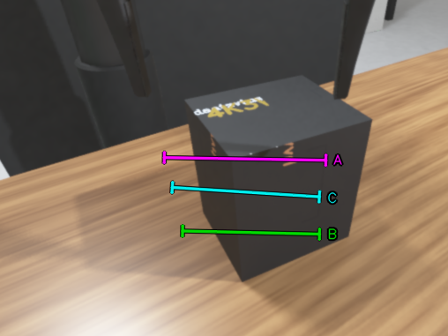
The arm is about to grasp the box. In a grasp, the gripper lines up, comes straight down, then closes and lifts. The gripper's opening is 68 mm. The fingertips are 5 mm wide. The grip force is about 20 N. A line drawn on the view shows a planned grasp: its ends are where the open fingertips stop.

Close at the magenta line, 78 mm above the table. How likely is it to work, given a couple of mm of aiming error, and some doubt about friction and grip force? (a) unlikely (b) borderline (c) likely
a
